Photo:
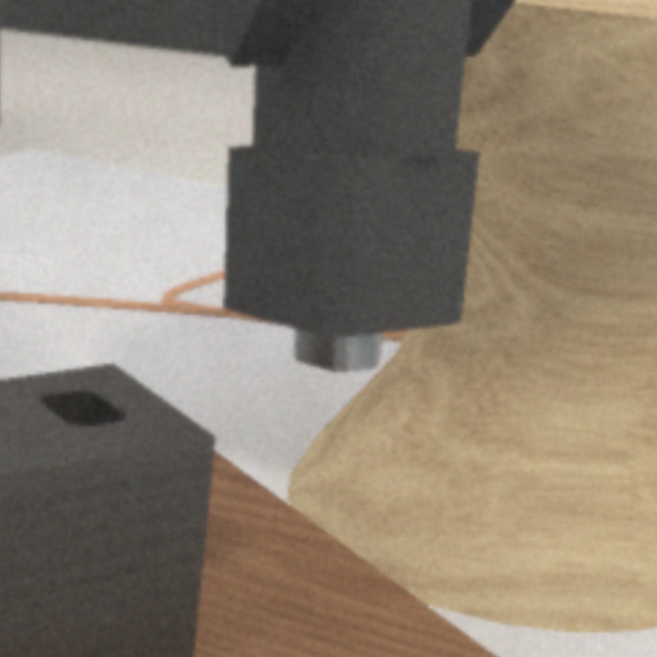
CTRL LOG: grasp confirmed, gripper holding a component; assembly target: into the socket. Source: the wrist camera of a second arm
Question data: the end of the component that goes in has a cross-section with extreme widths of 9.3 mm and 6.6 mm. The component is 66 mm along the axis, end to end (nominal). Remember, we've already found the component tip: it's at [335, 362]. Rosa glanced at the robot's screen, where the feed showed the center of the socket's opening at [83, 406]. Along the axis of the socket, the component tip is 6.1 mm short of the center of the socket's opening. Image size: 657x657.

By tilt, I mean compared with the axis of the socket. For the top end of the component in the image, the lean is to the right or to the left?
left

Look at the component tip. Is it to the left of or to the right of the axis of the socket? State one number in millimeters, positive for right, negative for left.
26.3

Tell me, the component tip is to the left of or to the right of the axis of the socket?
Right

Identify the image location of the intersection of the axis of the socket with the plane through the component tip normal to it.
[85, 351]

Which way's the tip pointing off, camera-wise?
Toward the camera.

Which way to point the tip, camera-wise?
Away from the camera.

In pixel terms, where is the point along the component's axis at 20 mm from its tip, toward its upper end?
[349, 160]

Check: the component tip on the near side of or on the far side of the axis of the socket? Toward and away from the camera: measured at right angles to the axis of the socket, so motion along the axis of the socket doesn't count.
Far side

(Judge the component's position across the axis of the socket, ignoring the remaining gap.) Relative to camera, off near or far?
Far

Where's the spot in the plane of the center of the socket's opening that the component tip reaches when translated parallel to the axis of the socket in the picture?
[327, 417]
